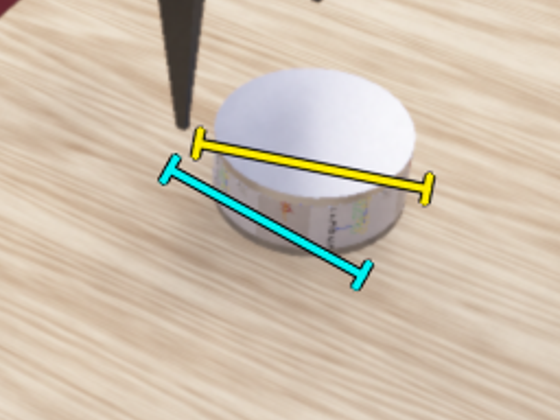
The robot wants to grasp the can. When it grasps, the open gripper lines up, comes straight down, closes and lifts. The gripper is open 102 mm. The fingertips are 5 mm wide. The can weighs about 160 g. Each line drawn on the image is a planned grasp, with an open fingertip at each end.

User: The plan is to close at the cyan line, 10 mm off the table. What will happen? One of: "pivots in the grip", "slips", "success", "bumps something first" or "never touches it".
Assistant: slips
